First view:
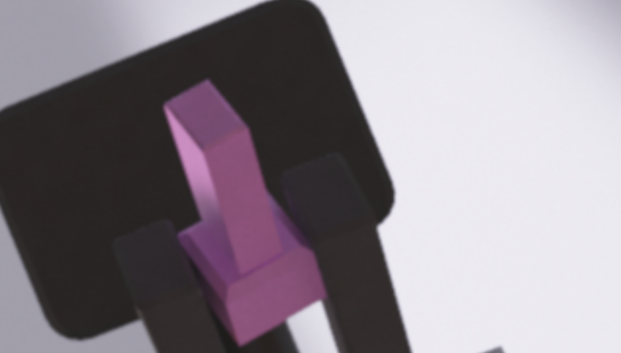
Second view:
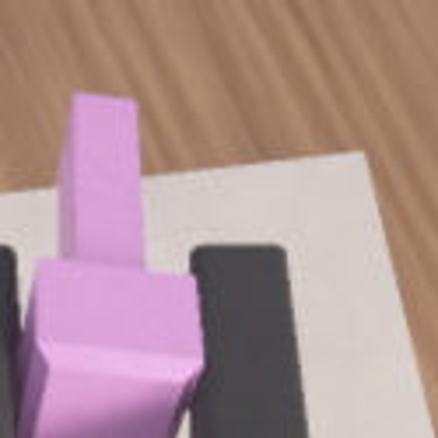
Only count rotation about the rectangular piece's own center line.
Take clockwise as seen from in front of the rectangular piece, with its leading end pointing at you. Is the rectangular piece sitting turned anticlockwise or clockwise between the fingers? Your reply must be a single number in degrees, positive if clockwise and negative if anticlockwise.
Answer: -11

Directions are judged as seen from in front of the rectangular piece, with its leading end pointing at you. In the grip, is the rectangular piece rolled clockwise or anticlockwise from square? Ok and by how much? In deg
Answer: Anticlockwise, 11°
